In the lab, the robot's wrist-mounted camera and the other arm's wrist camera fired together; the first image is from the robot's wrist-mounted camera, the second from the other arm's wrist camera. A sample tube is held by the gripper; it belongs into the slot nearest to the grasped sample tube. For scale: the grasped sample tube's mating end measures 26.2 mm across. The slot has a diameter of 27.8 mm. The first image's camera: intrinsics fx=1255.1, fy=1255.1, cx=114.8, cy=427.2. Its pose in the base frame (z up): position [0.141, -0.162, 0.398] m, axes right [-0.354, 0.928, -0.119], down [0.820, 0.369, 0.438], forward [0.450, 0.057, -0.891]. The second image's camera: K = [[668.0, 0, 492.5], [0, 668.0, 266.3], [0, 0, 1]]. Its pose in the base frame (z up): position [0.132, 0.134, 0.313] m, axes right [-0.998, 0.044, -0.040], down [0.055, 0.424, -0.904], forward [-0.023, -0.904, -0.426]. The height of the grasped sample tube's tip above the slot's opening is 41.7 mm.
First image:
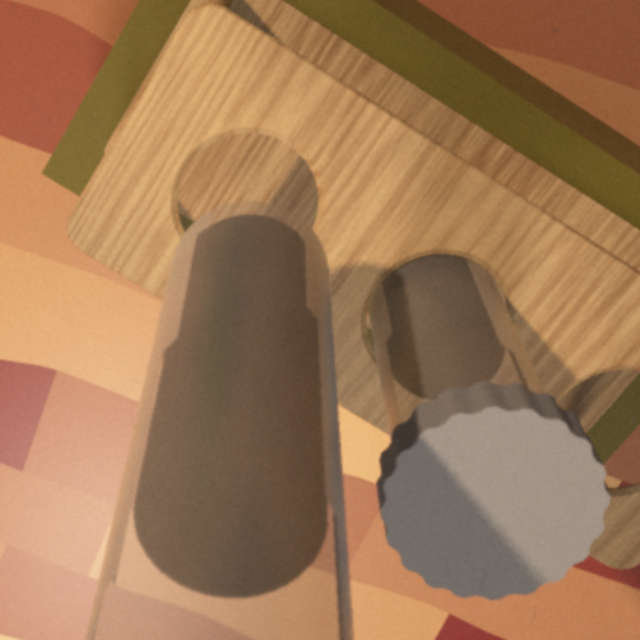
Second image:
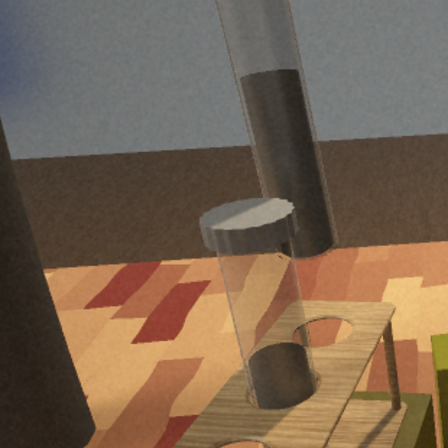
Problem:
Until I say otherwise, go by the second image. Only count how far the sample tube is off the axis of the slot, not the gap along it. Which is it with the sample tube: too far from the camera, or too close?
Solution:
Too close to the camera, 1.3 mm.

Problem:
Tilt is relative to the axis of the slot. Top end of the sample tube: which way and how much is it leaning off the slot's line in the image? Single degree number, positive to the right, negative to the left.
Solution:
-3°
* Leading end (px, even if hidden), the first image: (249, 274)
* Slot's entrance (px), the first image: (247, 204)
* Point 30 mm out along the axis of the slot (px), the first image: (243, 252)
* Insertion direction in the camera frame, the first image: [0.12, -0.44, 0.89]
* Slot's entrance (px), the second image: (322, 330)
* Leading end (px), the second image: (308, 249)
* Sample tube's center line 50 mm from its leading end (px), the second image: (283, 138)
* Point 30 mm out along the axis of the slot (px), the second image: (312, 272)
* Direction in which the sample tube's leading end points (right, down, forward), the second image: [0.08, 0.90, 0.44]
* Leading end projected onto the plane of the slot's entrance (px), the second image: (322, 331)
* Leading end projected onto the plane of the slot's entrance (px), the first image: (254, 204)

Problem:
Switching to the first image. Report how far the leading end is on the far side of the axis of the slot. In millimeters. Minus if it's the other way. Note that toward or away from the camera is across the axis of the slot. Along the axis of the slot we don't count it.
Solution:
0.0
